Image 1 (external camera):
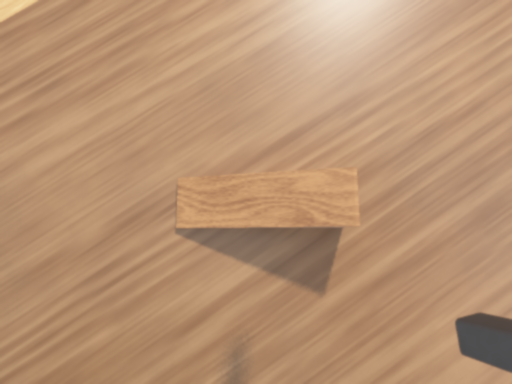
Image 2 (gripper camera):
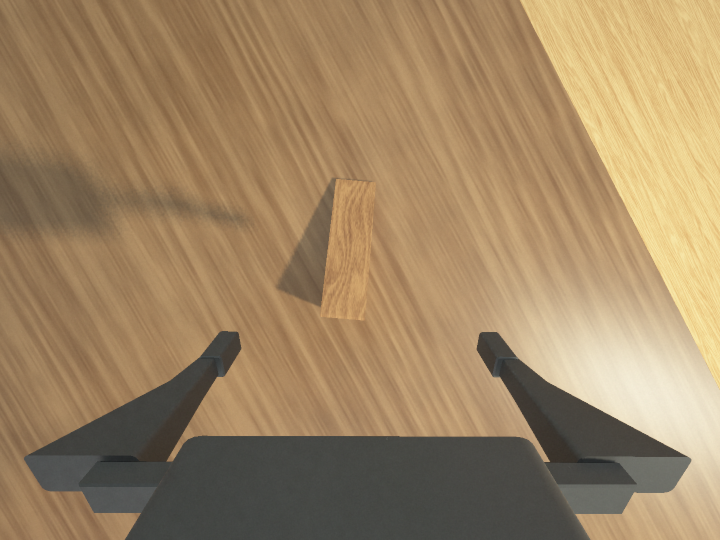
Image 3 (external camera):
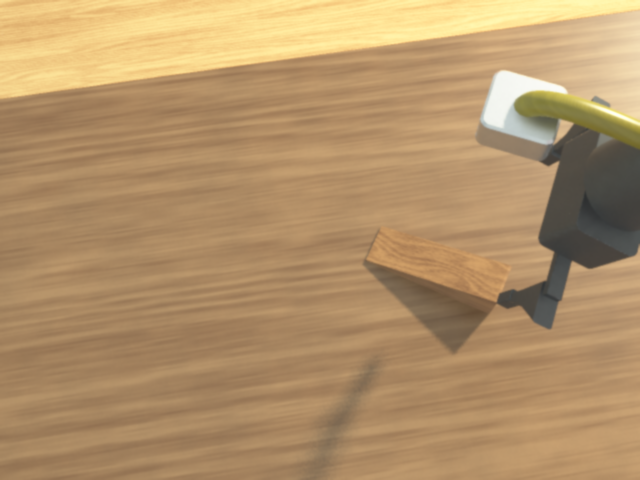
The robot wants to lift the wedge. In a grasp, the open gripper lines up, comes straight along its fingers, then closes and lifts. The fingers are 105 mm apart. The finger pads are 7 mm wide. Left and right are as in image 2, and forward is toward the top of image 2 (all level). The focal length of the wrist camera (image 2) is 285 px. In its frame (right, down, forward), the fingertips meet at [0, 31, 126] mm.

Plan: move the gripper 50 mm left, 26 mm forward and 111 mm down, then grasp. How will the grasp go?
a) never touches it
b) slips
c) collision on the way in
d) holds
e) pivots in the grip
c
